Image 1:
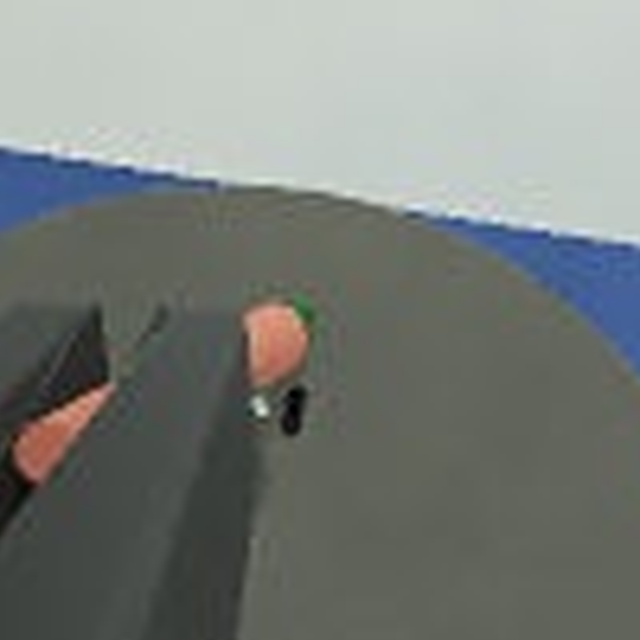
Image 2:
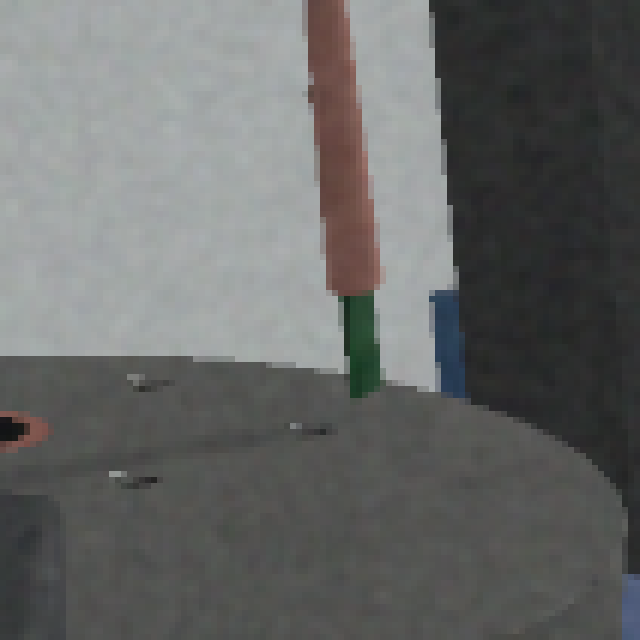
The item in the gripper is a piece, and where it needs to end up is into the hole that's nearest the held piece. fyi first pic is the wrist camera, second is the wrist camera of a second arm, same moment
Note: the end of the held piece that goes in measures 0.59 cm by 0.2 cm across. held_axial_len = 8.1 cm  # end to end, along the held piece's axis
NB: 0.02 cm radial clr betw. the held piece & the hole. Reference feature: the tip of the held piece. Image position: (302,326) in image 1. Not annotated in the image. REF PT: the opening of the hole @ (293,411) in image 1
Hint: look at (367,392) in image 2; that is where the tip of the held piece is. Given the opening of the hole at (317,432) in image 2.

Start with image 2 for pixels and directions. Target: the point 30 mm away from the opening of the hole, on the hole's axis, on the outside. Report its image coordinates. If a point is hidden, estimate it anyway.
(322,211)

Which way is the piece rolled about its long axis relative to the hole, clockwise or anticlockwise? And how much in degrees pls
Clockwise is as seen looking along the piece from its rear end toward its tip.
Can't tell exactly from this view: somewhere between 8° clockwise and 23° anticlockwise. A closer look or another angle would help.

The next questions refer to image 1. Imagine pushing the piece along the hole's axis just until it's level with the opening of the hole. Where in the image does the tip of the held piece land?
(308,328)

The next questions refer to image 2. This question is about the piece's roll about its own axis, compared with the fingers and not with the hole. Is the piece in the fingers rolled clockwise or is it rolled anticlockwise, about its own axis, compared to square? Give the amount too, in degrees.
Hard to tell from this view: somewhere between 24° clockwise and 7° anticlockwise. A closer look or another angle would help.

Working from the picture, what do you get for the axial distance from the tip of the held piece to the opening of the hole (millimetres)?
3.5

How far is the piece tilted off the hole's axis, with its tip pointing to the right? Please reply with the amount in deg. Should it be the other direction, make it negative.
7

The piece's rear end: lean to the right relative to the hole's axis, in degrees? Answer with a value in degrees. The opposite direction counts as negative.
-7

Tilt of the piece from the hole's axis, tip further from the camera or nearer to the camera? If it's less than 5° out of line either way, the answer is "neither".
further

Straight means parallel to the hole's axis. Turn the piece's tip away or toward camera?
toward

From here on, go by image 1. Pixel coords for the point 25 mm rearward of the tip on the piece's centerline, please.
(252,350)

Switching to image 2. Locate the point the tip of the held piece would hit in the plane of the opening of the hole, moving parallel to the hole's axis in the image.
(366,417)

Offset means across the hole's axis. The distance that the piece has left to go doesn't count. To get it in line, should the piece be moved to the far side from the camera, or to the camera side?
To the camera side, 7.7 mm.

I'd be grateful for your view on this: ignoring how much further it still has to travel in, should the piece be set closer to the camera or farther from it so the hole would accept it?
closer

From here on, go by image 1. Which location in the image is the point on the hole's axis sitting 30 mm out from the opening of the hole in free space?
(238,401)

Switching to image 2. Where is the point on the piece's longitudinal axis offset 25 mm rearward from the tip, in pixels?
(348,220)

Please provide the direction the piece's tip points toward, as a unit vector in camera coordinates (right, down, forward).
[0.07, 0.94, 0.33]

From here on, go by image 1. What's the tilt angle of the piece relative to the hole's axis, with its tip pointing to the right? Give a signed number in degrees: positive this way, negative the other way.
1
